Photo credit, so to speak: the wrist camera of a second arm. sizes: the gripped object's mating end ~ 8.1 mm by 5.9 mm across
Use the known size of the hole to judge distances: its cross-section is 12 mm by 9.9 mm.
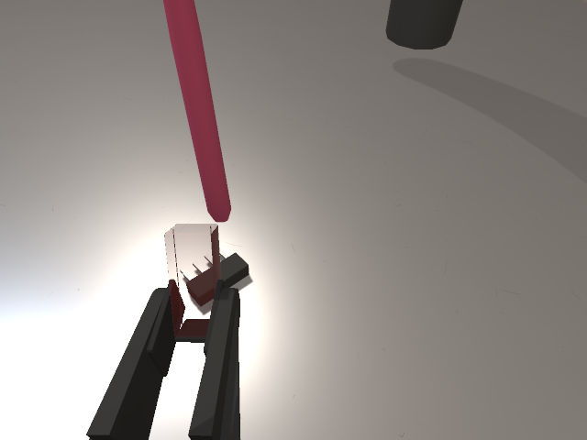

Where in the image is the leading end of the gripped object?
[221, 219]
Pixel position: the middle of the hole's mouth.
[192, 228]
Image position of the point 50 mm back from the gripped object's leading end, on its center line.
[191, 65]
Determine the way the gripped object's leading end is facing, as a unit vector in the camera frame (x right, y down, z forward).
[0.05, 0.83, 0.56]
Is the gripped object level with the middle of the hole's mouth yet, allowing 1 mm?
Yes
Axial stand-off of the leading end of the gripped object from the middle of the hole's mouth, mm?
1 mm
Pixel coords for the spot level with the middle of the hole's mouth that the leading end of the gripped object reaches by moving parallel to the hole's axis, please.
[221, 221]
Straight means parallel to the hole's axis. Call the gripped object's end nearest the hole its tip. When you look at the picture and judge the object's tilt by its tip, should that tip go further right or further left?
The tip should go further left.
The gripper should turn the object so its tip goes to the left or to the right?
So the tip goes to the left.
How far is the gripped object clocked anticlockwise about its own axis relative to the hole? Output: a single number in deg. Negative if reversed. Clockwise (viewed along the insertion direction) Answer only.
-4
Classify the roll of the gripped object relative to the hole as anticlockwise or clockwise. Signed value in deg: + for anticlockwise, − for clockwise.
-4
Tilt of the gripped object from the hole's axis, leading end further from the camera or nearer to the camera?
Further
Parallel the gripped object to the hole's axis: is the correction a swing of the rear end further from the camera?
Yes
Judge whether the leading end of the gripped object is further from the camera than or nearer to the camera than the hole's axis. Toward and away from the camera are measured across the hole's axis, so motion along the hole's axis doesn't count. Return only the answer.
Further
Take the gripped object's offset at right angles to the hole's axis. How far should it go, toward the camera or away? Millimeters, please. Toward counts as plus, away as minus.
+6 mm
